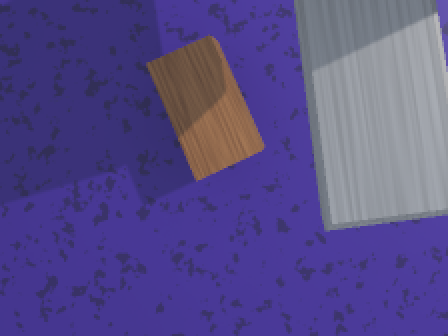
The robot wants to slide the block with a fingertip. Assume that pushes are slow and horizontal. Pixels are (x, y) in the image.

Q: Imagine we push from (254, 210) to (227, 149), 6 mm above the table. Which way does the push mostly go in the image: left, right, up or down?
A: up

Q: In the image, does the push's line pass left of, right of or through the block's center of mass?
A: Through it

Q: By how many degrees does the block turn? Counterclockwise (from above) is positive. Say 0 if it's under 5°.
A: 0
